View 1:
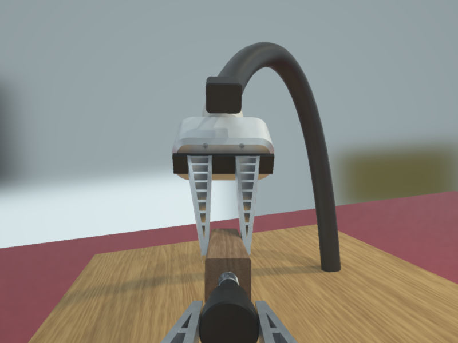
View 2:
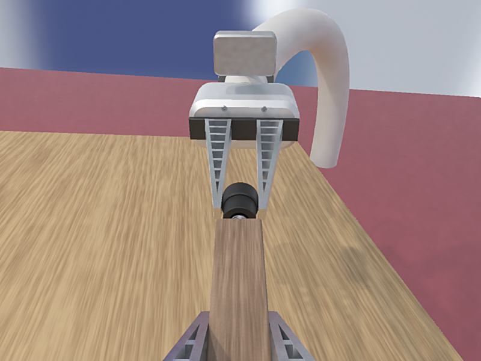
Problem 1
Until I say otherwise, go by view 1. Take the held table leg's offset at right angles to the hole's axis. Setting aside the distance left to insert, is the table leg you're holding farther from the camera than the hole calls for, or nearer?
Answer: Nearer

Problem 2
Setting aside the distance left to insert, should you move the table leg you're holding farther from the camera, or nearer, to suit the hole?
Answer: Farther

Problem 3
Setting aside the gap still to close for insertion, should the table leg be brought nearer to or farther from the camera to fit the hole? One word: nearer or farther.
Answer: farther

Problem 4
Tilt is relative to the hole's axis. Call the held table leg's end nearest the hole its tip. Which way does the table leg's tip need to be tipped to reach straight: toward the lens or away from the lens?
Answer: Away from the lens, by 2°.

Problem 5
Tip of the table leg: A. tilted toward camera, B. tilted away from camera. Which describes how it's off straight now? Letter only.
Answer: A

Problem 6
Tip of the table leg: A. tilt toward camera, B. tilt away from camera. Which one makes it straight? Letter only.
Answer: B

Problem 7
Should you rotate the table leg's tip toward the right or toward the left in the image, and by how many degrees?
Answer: Toward the left, 2°

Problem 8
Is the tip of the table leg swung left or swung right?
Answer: It's swung right.
